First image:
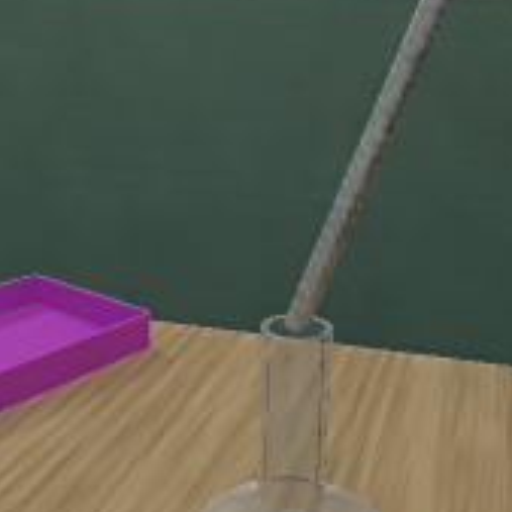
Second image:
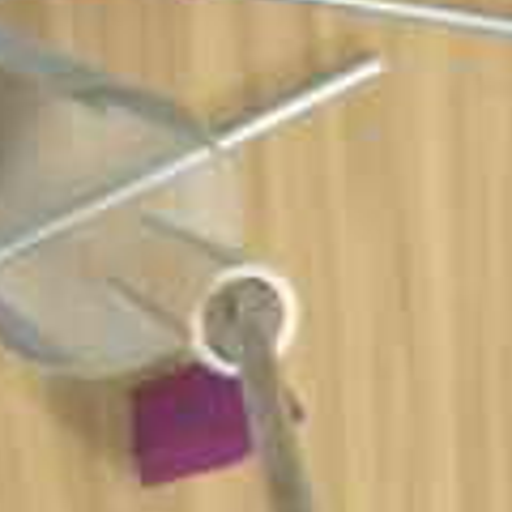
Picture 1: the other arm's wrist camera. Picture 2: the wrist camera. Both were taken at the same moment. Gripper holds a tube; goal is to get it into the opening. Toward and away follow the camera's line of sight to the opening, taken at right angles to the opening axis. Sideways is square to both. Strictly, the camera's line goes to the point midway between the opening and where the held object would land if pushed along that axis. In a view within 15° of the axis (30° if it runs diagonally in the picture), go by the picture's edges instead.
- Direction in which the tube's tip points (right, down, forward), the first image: [-0.36, 0.88, 0.31]
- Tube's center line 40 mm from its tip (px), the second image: (284, 478)
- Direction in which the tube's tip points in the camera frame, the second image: [-0.16, -0.37, 0.91]
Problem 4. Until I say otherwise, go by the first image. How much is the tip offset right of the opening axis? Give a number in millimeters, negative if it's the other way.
-0.3
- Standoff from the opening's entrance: 0.8 mm
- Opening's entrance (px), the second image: (244, 320)
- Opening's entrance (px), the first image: (296, 327)
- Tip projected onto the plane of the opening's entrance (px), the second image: (241, 305)
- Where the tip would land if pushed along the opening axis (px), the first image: (294, 330)
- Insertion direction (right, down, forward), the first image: [-0.02, 0.95, 0.32]
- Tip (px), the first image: (295, 326)
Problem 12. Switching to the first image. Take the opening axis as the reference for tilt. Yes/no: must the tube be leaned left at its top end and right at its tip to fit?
yes
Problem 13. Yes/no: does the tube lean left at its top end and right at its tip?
no
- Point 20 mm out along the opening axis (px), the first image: (300, 210)
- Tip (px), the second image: (245, 307)
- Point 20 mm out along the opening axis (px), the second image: (328, 372)
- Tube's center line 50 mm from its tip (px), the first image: (421, 33)
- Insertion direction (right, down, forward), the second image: [-0.48, -0.25, 0.84]
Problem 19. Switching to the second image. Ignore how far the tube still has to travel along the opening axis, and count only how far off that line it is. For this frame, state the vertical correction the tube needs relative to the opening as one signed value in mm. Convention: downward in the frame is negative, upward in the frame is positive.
-1.2 mm
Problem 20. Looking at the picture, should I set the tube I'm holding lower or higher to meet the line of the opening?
lower
